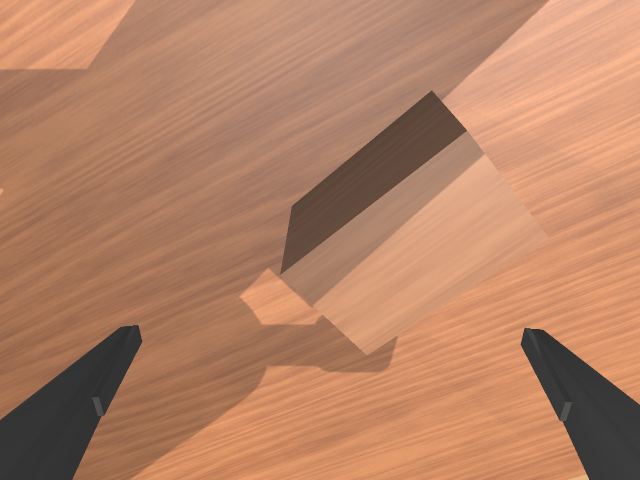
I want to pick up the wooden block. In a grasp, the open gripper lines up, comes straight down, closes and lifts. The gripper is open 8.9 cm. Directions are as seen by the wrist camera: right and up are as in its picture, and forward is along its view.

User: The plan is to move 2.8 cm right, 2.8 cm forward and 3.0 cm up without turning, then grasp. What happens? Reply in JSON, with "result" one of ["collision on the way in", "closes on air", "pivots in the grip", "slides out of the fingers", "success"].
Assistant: {"result": "success"}

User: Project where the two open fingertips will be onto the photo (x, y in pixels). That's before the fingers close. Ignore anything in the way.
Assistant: (271, 212) and (578, 213)
